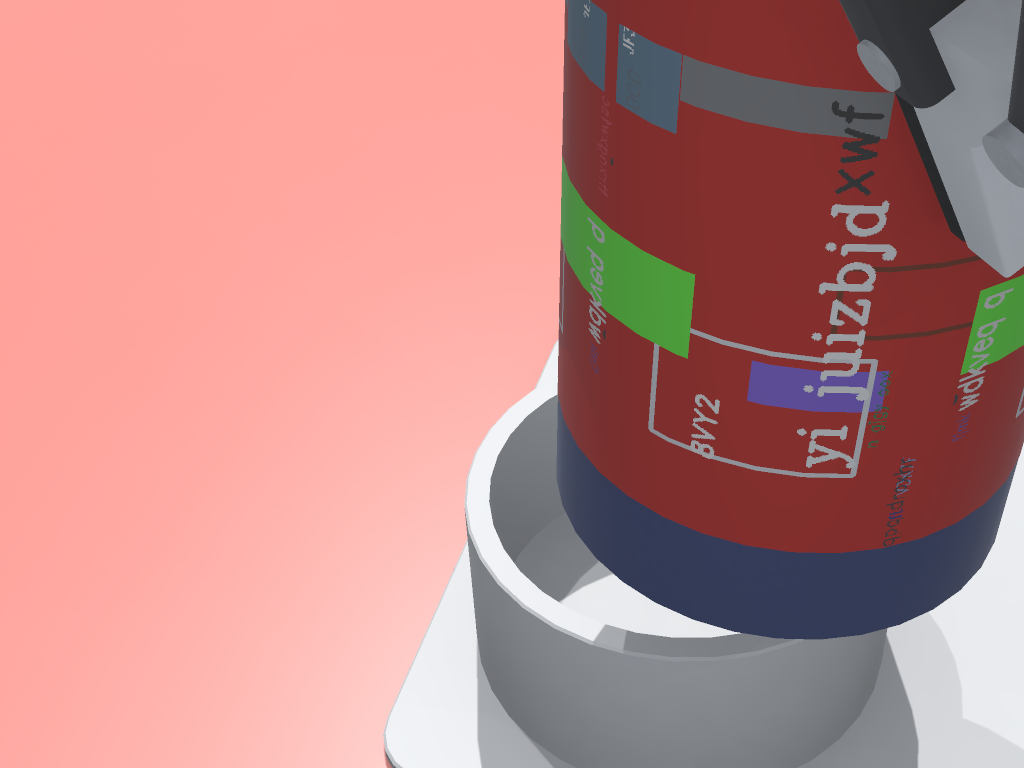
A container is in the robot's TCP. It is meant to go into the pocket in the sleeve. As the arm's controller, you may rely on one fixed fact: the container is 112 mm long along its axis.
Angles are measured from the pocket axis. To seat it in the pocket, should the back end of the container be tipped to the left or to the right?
left

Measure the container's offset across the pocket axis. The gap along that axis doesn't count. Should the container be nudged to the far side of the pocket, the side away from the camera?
Yes

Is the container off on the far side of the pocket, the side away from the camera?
No

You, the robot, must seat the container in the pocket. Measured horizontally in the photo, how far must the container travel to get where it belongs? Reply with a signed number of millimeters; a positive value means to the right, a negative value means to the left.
-13 mm

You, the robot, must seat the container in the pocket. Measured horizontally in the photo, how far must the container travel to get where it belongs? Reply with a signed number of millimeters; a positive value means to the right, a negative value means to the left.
-13 mm

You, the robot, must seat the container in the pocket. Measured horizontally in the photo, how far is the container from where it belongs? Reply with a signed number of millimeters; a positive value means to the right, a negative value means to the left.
+13 mm
